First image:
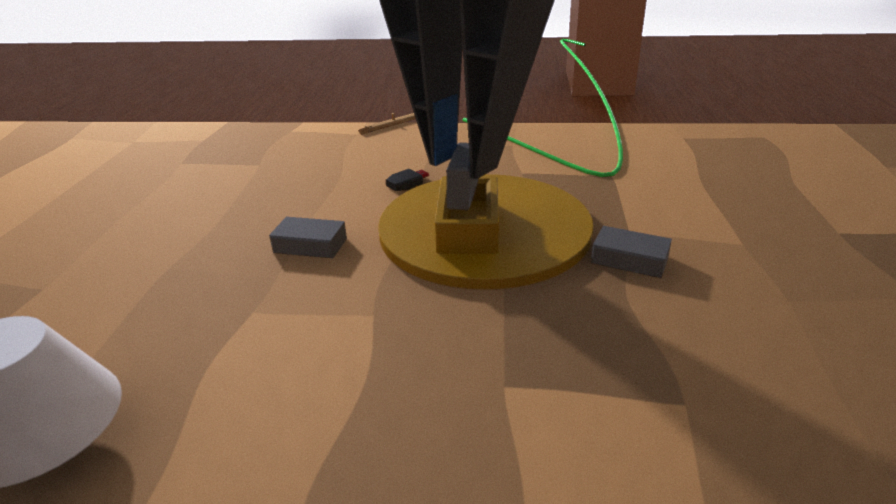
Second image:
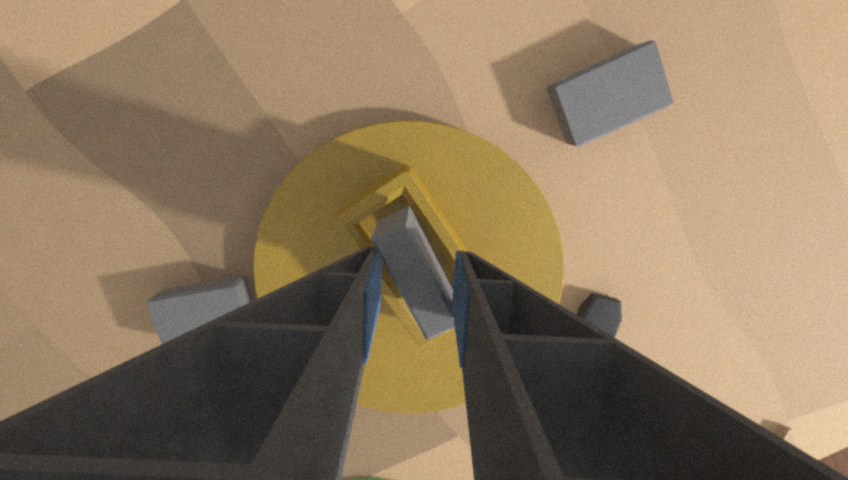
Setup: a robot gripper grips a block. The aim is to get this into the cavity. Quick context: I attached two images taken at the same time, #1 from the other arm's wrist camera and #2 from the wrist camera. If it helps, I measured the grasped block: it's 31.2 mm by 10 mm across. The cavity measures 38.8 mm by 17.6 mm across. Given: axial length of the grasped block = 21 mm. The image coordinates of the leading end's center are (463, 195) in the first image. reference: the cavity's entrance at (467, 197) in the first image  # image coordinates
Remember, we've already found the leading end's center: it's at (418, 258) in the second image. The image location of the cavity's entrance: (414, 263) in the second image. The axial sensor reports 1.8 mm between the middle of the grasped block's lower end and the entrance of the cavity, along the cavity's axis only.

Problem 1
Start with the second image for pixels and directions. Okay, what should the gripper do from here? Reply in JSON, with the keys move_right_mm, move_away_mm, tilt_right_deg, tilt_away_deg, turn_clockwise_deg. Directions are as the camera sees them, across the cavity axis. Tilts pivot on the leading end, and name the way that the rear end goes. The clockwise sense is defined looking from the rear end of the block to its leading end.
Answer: {"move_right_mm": -1.1, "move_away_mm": 2.2, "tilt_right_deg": 1, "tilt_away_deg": -1, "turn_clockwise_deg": -7}

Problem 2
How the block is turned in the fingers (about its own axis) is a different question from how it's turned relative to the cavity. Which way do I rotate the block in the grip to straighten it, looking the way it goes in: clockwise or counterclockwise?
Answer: clockwise

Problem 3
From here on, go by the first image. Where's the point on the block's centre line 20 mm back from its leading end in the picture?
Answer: (463, 155)

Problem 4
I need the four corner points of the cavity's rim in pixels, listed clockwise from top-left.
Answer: (451, 180), (486, 180), (486, 217), (447, 217)

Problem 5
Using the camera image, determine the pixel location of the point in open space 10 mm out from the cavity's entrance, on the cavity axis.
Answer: (467, 178)

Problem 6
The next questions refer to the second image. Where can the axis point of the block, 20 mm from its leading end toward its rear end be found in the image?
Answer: (416, 283)

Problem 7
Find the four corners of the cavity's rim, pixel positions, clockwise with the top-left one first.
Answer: (352, 227), (402, 194), (473, 298), (425, 327)

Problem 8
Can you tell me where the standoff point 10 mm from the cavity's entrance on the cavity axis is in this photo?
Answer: (414, 275)

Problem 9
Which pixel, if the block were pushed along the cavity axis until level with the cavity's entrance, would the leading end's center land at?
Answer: (418, 256)

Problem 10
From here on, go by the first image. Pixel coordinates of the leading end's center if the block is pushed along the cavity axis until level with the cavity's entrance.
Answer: (463, 198)
